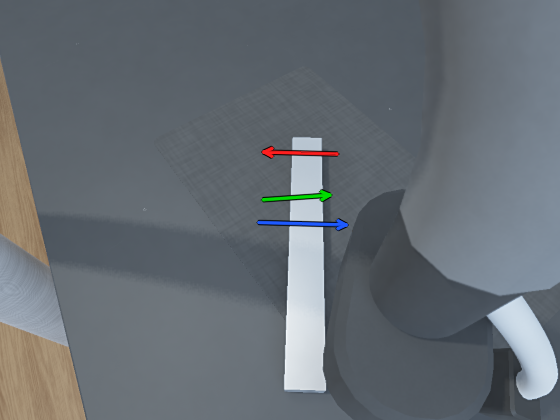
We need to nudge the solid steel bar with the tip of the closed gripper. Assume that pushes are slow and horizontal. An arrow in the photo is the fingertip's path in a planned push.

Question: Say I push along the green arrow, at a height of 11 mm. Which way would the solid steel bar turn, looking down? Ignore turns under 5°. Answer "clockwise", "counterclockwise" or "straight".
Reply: clockwise
